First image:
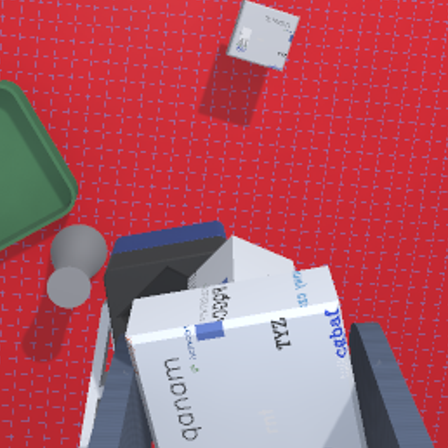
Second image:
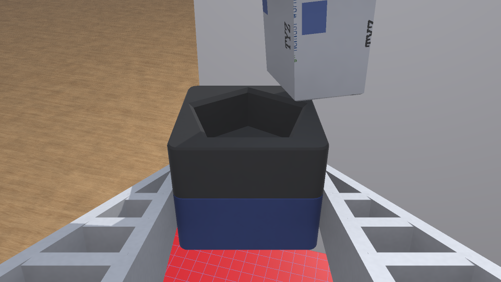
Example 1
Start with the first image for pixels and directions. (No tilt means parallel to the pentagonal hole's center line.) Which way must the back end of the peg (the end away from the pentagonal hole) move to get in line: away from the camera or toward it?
Toward it
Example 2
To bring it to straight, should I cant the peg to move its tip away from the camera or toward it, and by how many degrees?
Tip away from the camera, 11°
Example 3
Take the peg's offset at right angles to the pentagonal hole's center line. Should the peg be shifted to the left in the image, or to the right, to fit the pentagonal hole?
It should be shifted to the left.
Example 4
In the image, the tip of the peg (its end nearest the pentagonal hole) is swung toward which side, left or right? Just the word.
right
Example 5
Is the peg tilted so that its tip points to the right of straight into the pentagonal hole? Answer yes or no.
yes
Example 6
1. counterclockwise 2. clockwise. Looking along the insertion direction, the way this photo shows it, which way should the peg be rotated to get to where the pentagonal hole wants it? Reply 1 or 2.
2
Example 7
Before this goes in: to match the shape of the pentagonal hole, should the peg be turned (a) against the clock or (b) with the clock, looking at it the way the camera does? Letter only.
b
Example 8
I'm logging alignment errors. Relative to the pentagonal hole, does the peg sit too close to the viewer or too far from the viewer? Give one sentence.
It sits too close to the viewer.
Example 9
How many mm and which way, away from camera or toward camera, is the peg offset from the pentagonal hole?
10.2 mm toward the camera.
